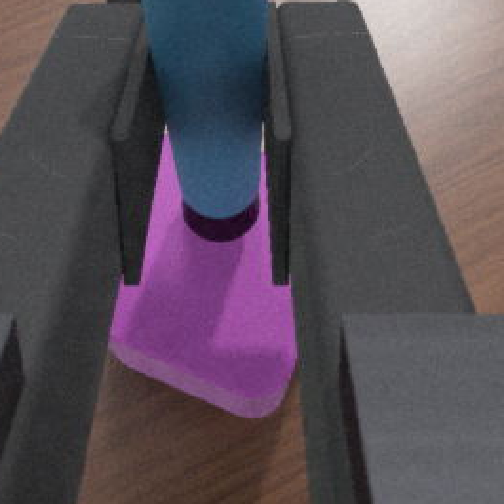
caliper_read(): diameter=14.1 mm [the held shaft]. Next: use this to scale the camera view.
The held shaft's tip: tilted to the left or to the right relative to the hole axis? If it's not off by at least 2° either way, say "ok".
ok

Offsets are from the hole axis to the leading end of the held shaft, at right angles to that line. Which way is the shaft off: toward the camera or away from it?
Away from the camera, 1.0 mm.

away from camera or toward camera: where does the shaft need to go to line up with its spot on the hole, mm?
toward camera, 1.0 mm

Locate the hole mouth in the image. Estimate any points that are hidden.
[220, 203]

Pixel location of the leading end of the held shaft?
[219, 178]

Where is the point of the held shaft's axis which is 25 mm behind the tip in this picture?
[214, 116]

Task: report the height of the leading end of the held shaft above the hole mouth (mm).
10.3

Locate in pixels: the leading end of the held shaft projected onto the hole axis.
[219, 183]

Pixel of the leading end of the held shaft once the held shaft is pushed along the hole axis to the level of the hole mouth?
[220, 198]
